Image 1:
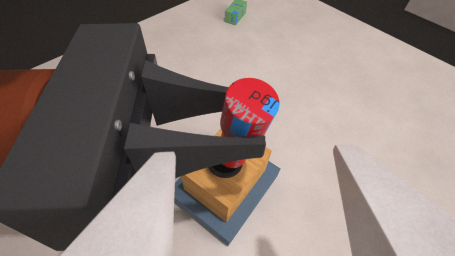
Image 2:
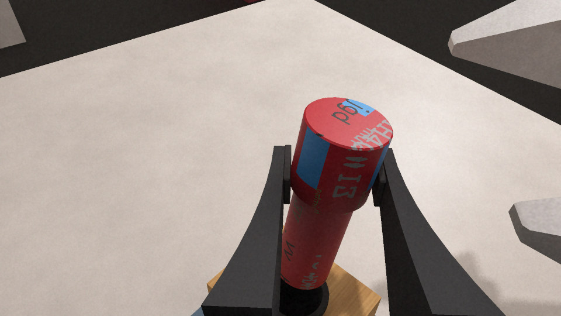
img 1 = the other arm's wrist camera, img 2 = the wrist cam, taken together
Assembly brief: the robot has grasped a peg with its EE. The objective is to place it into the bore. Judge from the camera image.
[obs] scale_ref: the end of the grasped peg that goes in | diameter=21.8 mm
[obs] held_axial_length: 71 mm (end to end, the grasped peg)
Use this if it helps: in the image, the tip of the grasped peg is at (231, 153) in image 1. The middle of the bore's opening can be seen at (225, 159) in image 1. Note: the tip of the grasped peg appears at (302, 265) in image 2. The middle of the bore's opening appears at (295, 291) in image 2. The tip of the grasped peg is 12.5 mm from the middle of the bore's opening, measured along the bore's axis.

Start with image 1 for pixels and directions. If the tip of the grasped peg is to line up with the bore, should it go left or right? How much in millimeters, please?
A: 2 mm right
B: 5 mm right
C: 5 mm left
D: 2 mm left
C
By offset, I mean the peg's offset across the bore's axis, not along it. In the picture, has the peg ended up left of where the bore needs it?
No
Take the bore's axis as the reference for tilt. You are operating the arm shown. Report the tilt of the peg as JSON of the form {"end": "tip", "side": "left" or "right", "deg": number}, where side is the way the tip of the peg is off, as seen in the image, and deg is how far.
{"end": "tip", "side": "left", "deg": 6}
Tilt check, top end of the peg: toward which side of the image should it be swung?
Left
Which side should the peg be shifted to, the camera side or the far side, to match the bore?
The far side, 1 mm.
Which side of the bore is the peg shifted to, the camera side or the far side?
The camera side, 1 mm.
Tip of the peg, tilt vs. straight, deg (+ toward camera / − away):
-7°
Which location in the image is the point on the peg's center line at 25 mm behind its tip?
(237, 139)
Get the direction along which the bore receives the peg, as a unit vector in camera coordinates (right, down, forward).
[-0.02, 0.59, 0.81]
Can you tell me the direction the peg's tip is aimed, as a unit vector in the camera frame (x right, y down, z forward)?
[-0.11, 0.47, 0.87]
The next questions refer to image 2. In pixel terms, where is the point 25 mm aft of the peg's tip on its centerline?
(315, 224)
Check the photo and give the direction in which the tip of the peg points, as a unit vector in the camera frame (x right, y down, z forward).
[-0.16, 0.77, 0.62]
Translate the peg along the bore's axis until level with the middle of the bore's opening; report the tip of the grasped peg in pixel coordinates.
(300, 282)
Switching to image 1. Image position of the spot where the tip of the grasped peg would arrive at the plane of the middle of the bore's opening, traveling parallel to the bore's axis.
(231, 162)
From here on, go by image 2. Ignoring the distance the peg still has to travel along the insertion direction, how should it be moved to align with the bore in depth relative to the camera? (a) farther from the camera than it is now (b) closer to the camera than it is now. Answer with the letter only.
b
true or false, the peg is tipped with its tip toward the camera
true
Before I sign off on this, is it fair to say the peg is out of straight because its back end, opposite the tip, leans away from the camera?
Yes
